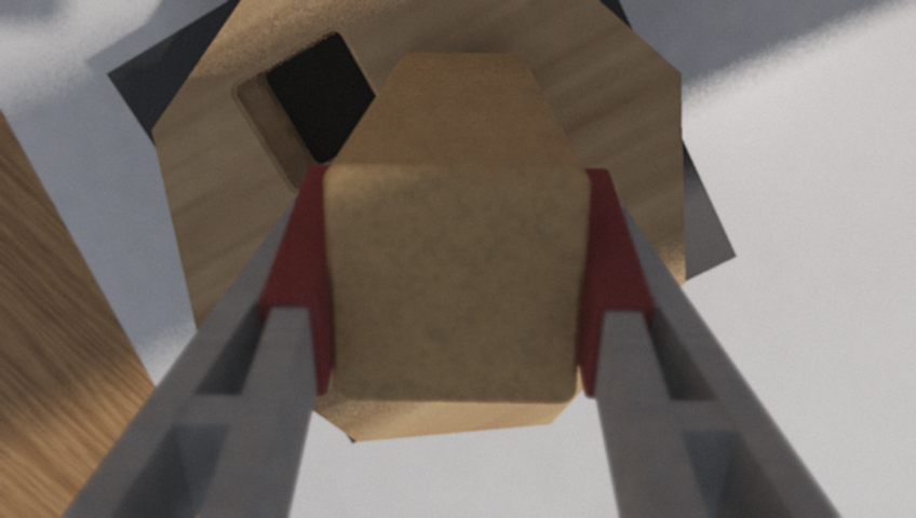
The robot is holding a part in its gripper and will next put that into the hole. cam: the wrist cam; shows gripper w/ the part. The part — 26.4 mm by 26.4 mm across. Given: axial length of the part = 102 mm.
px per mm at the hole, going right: 4.5
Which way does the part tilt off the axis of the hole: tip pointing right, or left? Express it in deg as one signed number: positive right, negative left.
1
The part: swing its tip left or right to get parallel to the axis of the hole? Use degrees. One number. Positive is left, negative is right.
1
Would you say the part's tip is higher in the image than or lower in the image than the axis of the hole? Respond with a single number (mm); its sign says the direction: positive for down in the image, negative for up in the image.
-0.3
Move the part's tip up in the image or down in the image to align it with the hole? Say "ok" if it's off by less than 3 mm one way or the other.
ok
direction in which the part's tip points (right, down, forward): [0.02, -0.35, 0.94]
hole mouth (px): x=315, y=113
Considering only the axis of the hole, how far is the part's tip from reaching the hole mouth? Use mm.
Unclear from nearly end-on: about 0 to 14 mm. A side view would settle it.
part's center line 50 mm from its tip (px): x=460, y=169
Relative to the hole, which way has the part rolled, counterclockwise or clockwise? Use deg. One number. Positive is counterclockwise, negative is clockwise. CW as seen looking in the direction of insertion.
-29
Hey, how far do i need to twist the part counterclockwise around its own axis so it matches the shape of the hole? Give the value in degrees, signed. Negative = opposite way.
29
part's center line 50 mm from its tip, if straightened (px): x=463, y=158
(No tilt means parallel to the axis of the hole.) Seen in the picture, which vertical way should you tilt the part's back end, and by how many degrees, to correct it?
Up, 2°
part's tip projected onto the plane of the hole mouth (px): x=462, y=112
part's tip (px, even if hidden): x=462, y=114
